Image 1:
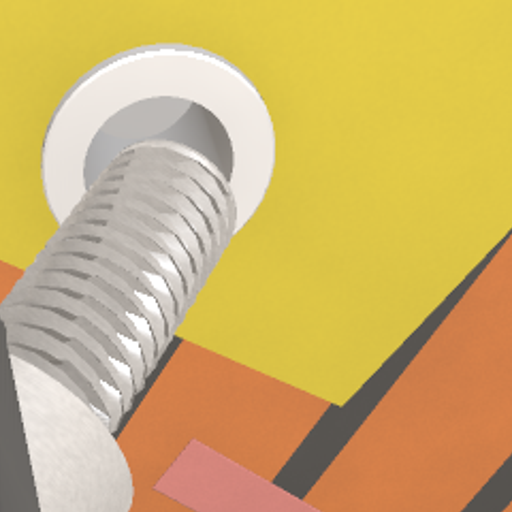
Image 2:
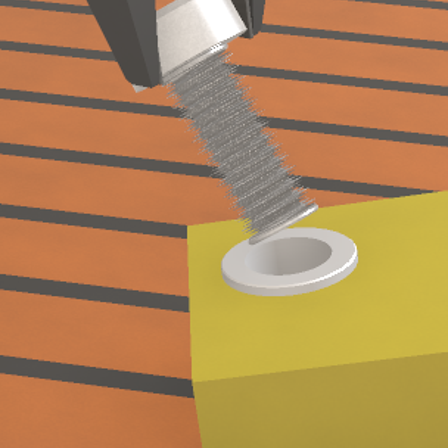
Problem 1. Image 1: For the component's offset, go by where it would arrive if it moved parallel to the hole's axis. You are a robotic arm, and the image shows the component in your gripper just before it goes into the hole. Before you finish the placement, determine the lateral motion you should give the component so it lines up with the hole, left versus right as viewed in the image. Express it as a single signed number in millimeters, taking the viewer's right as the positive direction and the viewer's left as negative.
-0.7 mm

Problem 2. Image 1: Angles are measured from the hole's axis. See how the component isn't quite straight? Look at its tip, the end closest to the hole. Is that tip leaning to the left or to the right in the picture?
Right

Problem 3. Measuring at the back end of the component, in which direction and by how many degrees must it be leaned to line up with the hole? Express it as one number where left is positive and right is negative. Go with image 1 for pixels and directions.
-30°
